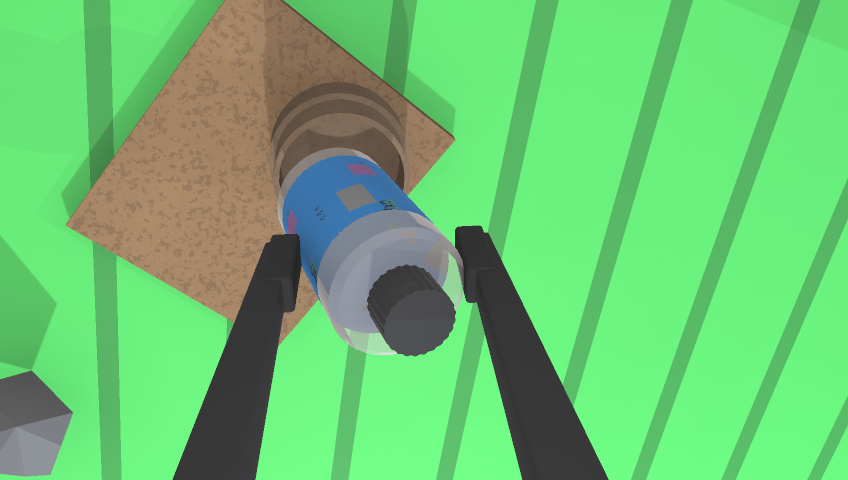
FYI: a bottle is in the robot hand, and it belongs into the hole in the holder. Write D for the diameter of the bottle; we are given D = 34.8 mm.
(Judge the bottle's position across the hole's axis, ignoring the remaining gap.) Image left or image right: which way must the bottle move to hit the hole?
Image right
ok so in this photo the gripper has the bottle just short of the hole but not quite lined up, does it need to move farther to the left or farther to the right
farther to the right
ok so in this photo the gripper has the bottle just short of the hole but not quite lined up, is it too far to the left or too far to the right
too far to the left
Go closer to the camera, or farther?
Closer.
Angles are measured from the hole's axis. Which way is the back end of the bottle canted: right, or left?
It's canted right.
